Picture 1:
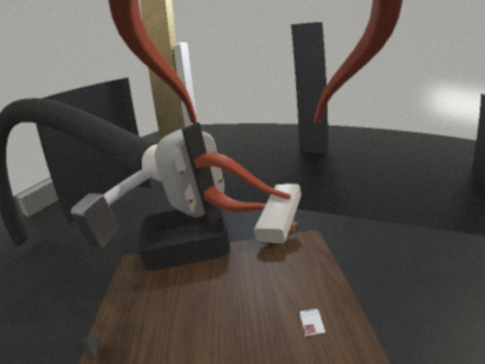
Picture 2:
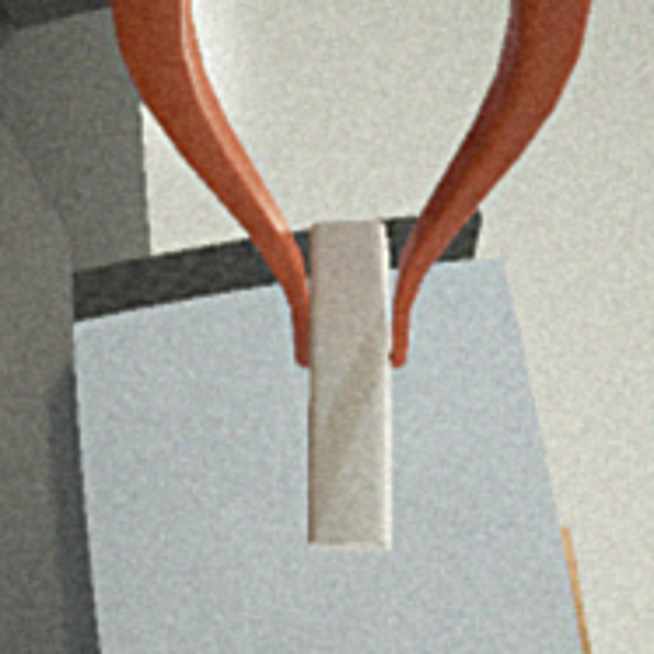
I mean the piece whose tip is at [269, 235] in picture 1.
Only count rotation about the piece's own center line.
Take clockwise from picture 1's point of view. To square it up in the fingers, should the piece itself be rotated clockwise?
yes
